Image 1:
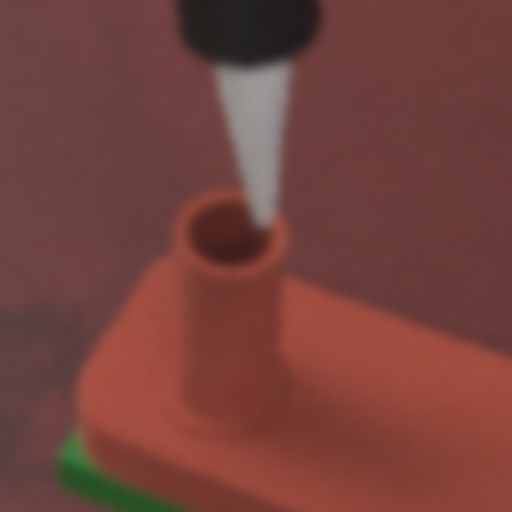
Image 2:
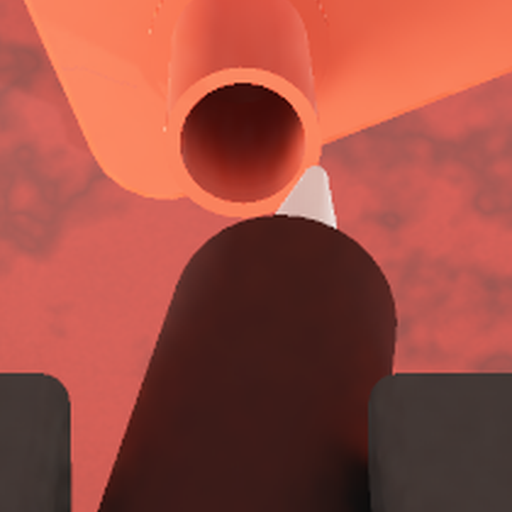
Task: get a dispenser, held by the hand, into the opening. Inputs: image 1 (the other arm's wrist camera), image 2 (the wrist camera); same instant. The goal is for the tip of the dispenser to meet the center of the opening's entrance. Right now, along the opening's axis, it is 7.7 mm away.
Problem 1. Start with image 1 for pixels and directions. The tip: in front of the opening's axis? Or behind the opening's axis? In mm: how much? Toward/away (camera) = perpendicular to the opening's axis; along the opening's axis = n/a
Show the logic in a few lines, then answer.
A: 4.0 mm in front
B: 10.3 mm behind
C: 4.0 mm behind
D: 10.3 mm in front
Image 1: tip at [264, 219], opening at [230, 233]
Image 2: tip at [315, 176], opening at [242, 143]
Let g be the gap along the axis, d the offset away from image 1's camera, and s the offset to the right in image 1
s ≈ 3.6 mm
In image 1 it looks 1.6 mm out along the axis: 0.63 g + 0.78 d - 0.01 s = 1.6
In image 2 it looks 2.7 mm out along the axis: 0.3 g - 0.69 d - 0.66 s = 2.7
Solving: g = 7.6 mm, d = -4.0 mm
So: A

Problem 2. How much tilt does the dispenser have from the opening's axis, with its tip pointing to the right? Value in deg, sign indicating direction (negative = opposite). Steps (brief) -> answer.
Tip at [264, 219]
30 mm back along its center line: [249, 15]
If it were straight, that would be at [273, 30]
The difference has a component of 24.8 px to the left
At about 10.01 px/mm, that's 24.8 / 10.01 = 2.5 mm
Its tail end leans asin(2.5 / 30) = 5° that way, so its tip points to the right
So: +5

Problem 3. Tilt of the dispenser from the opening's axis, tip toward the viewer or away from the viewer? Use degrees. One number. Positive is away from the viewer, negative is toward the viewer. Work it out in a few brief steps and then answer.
Tip at [264, 219]
30 mm back along its center line: [249, 15]
If it were straight, that would be at [273, 30]
The difference has a component of 15.5 px away from the viewer
At about 7.11 px/mm, that's 15.5 / 7.11 = 2.2 mm
Its tail end leans asin(2.2 / 30) = 4° that way, so its tip points toward the viewer
So: -4

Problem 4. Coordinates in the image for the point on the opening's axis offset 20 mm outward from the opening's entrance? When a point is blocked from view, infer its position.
[234, 116]

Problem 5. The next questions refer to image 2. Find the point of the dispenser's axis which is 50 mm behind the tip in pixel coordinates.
[252, 462]

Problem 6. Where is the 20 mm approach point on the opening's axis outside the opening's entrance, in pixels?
[245, 227]

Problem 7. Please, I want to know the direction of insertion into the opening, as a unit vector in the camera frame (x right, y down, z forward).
[0.00, -0.28, 0.96]

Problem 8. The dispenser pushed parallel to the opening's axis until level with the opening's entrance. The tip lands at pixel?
[311, 146]

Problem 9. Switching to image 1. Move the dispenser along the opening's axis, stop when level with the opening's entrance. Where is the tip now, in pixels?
[262, 263]

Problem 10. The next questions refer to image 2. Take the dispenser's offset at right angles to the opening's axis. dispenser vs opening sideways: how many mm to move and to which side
5.4 mm, left
